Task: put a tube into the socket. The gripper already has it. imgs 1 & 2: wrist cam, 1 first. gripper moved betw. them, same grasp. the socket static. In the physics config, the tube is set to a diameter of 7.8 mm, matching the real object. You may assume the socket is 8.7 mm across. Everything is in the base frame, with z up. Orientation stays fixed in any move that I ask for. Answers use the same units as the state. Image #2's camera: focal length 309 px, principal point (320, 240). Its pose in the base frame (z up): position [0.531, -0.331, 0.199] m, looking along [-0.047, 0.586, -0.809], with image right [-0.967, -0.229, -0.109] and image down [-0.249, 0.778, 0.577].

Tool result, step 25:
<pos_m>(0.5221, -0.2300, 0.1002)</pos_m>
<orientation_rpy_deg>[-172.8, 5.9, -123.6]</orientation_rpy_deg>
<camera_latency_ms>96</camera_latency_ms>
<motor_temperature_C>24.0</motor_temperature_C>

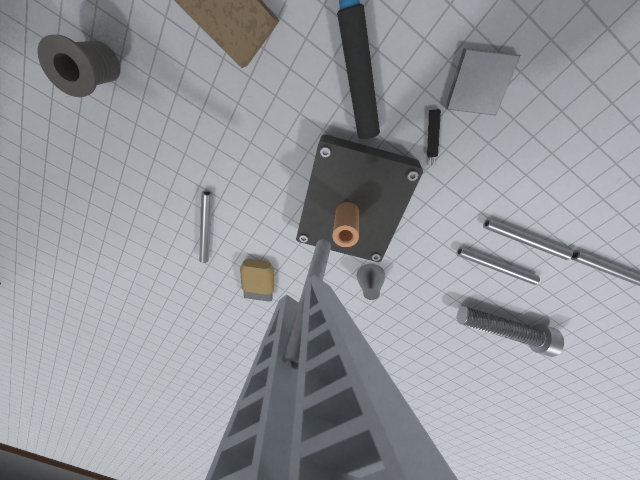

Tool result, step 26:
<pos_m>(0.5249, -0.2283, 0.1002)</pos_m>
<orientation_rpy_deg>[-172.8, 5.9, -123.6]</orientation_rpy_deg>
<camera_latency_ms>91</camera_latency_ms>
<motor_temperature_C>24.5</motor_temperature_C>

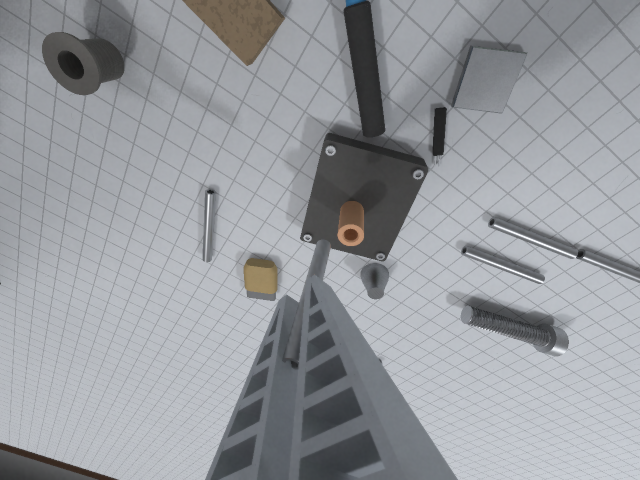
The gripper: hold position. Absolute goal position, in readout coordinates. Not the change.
(0.5249, -0.2283, 0.1002)

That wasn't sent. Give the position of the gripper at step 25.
(0.5221, -0.2300, 0.1002)

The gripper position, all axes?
(0.5249, -0.2283, 0.1002)

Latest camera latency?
91 ms
